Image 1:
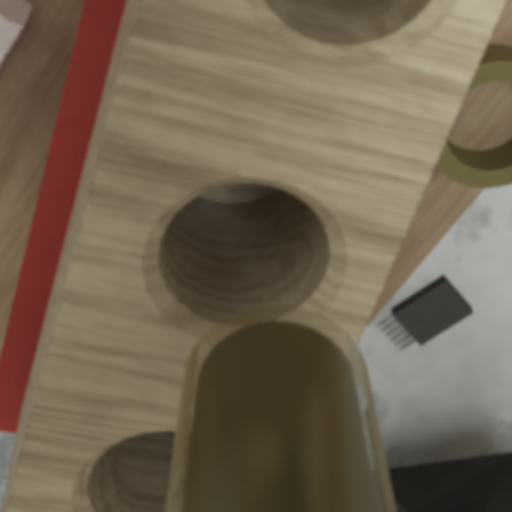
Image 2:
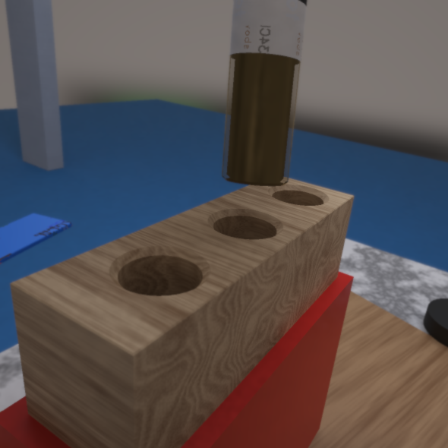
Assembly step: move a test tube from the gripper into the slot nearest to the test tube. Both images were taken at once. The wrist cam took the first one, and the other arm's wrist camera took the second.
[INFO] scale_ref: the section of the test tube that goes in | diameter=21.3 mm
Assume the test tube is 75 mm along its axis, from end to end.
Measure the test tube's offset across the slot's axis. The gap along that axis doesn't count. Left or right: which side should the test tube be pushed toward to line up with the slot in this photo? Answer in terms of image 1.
left
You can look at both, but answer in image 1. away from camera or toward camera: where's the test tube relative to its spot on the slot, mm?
away from camera, 4.9 mm
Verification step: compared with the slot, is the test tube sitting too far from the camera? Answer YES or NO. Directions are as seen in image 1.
YES
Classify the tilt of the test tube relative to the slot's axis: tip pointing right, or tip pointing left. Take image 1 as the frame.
right
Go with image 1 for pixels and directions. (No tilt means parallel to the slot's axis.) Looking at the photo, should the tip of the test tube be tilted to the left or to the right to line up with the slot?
To the left.
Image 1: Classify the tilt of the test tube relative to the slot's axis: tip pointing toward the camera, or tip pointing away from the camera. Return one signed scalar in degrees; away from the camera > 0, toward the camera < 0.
10.4
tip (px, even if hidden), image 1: (275, 383)
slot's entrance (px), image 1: (245, 265)
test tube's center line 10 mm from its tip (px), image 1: (277, 436)
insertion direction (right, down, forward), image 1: [-0.08, -0.45, 0.89]
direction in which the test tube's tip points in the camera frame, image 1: [-0.02, -0.29, 0.96]
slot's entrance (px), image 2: (245, 222)
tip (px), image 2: (254, 181)
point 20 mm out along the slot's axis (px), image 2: (251, 166)
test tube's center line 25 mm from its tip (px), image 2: (261, 100)
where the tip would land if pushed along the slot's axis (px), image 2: (249, 229)
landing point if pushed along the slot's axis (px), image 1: (265, 294)
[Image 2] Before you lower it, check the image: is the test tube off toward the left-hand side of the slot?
No
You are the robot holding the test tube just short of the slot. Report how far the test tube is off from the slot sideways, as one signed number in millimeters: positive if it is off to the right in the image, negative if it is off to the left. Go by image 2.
+1.5 mm
